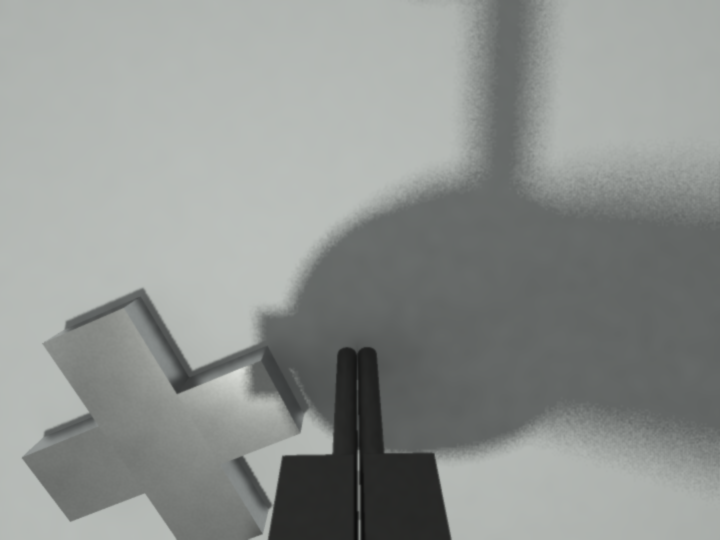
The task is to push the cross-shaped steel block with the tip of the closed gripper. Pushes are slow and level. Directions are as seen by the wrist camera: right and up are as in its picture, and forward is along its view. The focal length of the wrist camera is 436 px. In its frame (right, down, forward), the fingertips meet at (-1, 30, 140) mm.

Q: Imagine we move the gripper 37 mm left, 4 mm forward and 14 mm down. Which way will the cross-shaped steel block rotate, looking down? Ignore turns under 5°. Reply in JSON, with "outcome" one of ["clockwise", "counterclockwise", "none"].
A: {"outcome": "none"}

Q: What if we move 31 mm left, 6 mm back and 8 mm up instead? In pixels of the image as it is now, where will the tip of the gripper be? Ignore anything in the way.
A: (256, 341)
